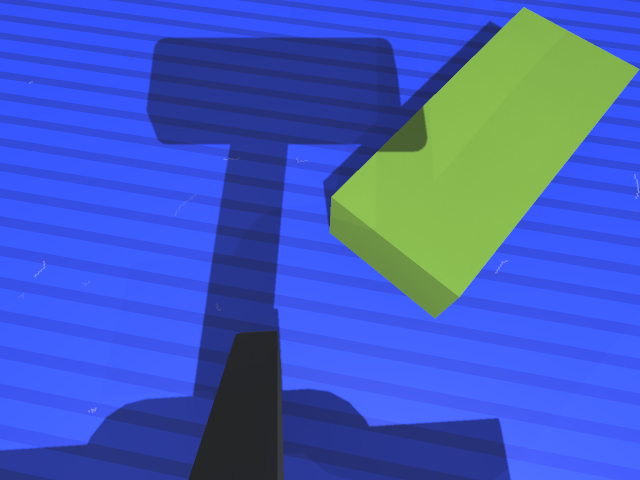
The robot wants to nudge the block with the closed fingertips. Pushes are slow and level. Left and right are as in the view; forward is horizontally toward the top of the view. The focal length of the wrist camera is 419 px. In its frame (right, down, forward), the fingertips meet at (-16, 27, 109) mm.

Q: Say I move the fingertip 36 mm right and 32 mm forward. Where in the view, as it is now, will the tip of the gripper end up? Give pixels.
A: (390, 230)

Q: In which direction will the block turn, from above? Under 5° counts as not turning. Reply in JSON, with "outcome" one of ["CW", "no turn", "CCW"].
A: {"outcome": "no turn"}

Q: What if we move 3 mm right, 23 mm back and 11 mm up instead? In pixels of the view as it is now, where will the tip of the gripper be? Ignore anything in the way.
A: (260, 441)
